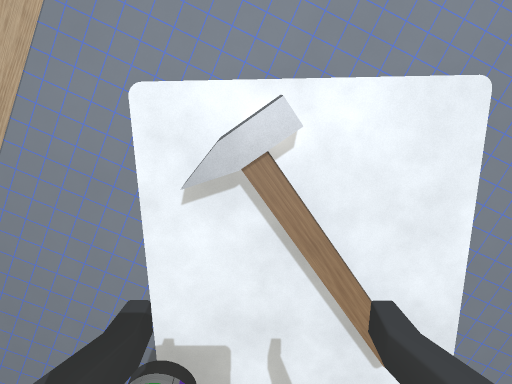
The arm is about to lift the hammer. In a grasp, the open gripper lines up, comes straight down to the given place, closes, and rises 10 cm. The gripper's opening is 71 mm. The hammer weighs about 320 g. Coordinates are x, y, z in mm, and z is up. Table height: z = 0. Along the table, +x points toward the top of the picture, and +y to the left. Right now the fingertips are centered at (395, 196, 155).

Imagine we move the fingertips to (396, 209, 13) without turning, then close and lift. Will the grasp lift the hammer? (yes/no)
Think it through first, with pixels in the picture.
Open fingertips: (185, 192) and (289, 193)
Their height above the table: 13 mm
Way in: a finger hits the hammer at (182, 189).
Answer: no

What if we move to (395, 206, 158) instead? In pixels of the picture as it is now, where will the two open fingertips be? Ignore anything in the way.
(118, 321) and (340, 321)

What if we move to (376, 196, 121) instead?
(175, 308) and (342, 308)

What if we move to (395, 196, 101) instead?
(181, 247) and (334, 248)

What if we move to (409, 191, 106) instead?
(191, 223) and (351, 223)
